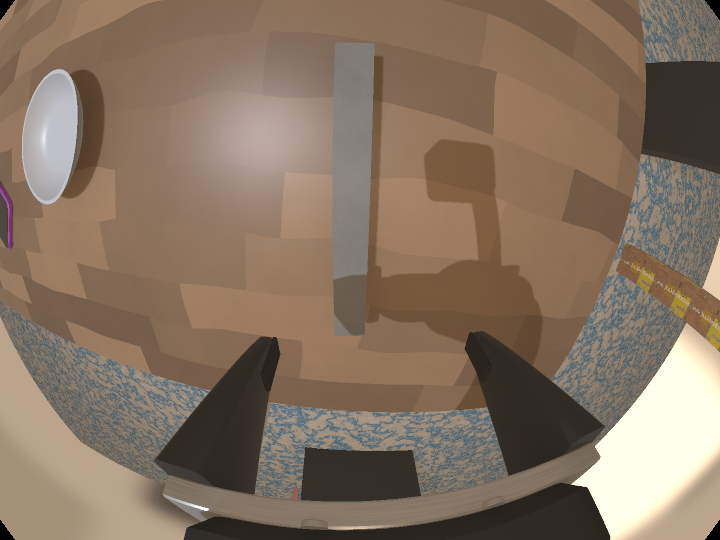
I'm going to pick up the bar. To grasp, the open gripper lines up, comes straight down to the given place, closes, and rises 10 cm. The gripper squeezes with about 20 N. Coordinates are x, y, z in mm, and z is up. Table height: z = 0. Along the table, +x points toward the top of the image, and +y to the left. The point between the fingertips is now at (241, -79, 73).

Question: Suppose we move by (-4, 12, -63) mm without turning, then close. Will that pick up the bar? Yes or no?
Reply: Yes

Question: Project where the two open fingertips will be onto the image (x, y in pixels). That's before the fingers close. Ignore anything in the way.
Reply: (283, 279) and (407, 278)

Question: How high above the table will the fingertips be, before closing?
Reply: 10 mm

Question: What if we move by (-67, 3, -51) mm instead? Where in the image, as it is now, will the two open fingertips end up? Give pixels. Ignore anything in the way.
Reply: (307, 371) and (415, 368)

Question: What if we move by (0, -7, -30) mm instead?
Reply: (307, 303) and (457, 300)

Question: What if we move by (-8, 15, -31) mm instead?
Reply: (266, 316) and (413, 315)
